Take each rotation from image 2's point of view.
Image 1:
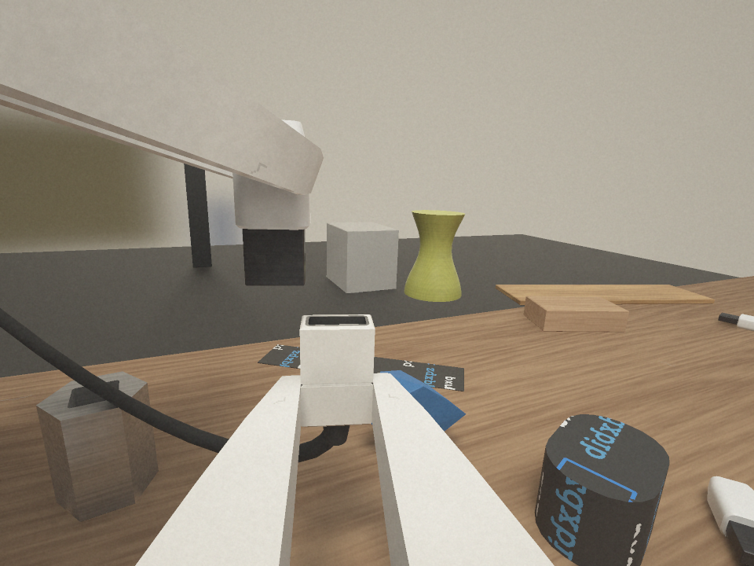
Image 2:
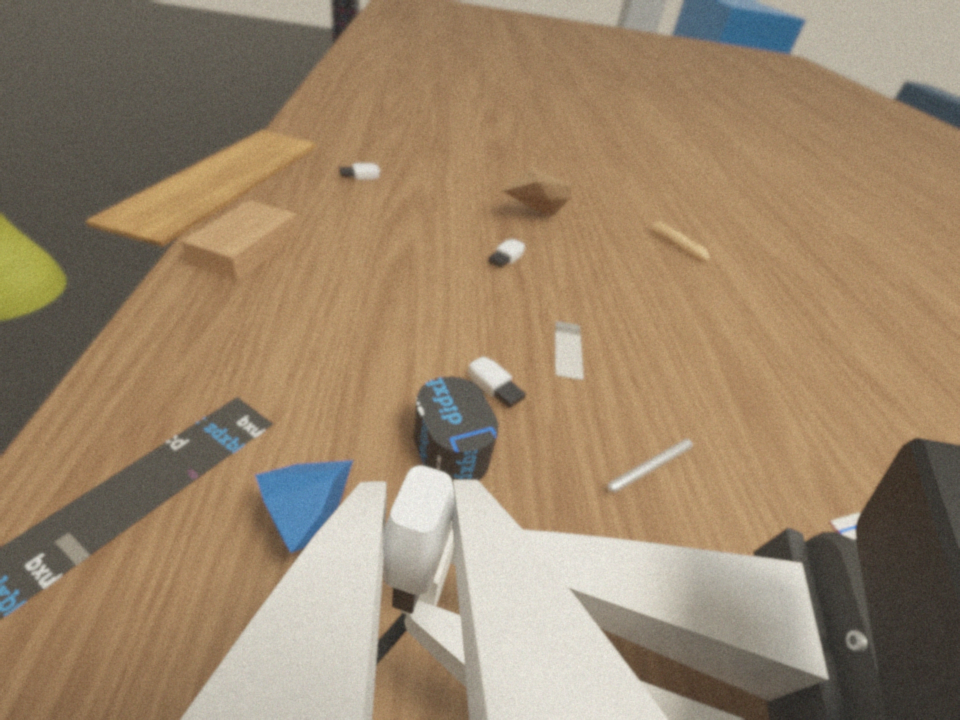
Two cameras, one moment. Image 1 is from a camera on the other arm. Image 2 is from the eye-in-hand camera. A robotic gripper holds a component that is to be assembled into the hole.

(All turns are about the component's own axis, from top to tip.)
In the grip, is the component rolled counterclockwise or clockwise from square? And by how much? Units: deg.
20° clockwise
